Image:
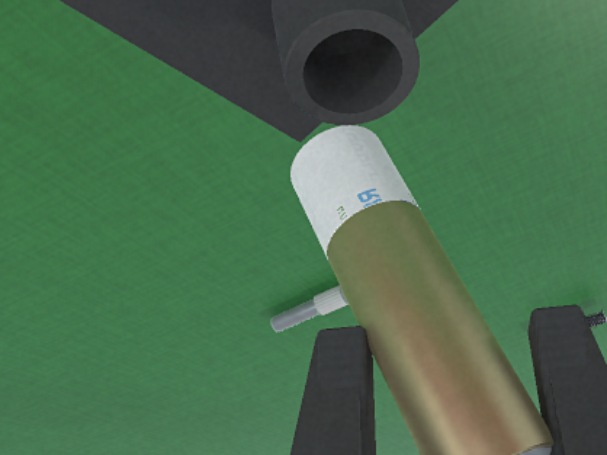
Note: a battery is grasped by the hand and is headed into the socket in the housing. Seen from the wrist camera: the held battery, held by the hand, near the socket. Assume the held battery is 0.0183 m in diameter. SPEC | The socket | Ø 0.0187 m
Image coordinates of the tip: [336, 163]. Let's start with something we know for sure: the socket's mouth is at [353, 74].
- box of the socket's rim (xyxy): [303, 29, 402, 113]
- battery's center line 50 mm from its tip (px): [455, 388]
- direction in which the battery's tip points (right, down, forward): [-0.42, -0.80, 0.43]
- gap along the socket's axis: 12.9 mm
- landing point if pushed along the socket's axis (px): [326, 114]

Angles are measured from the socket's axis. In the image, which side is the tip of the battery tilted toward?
Left

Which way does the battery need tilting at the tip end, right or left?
Right

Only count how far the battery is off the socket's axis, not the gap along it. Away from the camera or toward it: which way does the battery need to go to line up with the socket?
toward
